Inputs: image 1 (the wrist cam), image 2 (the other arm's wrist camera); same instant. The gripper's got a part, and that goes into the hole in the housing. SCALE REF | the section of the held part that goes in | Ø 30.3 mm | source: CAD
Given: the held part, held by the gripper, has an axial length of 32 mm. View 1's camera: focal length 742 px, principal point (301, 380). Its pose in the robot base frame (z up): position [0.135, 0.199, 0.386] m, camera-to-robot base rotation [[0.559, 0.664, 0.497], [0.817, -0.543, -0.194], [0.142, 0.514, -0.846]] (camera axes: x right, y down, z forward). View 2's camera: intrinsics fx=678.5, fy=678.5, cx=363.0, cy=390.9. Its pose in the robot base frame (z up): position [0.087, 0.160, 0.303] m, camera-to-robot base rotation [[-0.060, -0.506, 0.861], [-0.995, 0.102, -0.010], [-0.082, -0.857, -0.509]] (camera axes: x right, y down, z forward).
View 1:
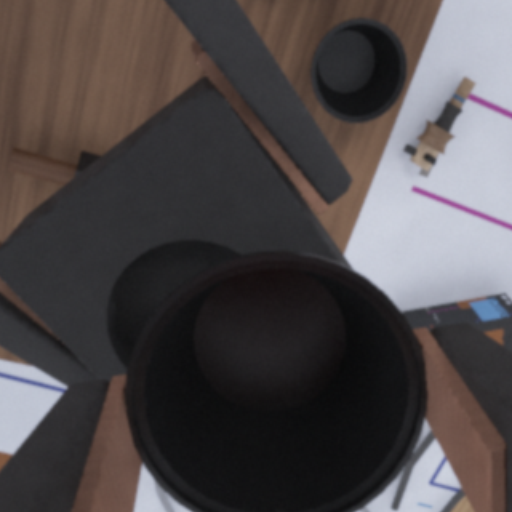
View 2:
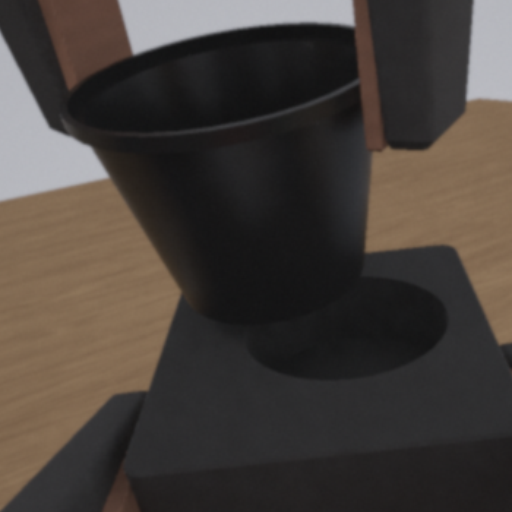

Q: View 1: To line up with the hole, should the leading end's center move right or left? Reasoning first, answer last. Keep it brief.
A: Leading end at (270, 339), hole at (193, 323)
Gap along the axis ≈ 6.0 mm
Pushed straight in, it lands at (268, 326)
Its miss has a component of 74.0 px right
Scale that way ≈ 5.19 px/mm
Offset = 74.0 / 5.19 = 14.3 mm
Final answer: left
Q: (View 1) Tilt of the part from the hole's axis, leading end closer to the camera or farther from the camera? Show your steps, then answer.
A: If it were straight, the part would be seen about 24° from end-on
It's seen about 18° from end-on
Its rear end leans 24 - 18 = 6° closer to the camera, so its leading end points farther from the camera
Final answer: farther
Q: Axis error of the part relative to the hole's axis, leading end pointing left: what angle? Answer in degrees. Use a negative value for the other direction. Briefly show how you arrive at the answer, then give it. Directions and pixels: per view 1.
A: Leading end at (270, 339)
30 mm back along its center line: (278, 399)
If it were straight, that would be at (283, 419)
The difference has a component of 4.7 px left
At about 6.62 px/mm, that's 4.7 / 6.62 = 0.7 mm
Its rear end leans asin(0.7 / 30) = 1° that way, so its leading end points right
Final answer: -1
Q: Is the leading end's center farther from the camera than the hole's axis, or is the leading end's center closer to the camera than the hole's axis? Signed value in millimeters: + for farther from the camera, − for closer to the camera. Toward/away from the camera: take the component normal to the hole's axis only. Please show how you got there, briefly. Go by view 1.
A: View 1: leading end at (270, 339), hole at (193, 323)
View 2: leading end at (274, 270), hole at (345, 322)
Let g be the gap along the axis, d the offset away from view 1's camera, and s the offset to the right in view 1
s ≈ 14.3 mm
In view 1 it looks 1.9 mm out along the axis: 0.39 g + 0.91 d - 0.12 s = 1.9
In view 2 it looks 9.8 mm out along the axis: 0.87 g + 0.4 d + 0.28 s = 9.8
Solving: g = 6.0 mm, d = 1.4 mm
Final answer: 1.4
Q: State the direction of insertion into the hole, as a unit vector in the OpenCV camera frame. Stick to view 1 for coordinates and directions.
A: [-0.10, -0.46, 0.88]
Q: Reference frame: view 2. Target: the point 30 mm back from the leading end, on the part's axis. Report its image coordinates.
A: (228, 83)
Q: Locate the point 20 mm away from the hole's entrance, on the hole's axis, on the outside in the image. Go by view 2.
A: (331, 201)
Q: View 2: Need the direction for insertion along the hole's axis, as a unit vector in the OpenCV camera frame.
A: [0.09, 0.81, 0.58]
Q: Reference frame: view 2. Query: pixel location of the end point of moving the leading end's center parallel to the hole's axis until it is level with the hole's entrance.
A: (279, 302)
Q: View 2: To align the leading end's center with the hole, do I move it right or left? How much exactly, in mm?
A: right, 10.3 mm
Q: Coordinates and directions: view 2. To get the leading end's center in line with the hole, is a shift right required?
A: yes
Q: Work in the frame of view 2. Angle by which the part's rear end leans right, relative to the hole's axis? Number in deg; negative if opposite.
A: -3
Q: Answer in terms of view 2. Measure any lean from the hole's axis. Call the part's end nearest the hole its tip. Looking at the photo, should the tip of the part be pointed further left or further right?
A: It should be pointed further left.
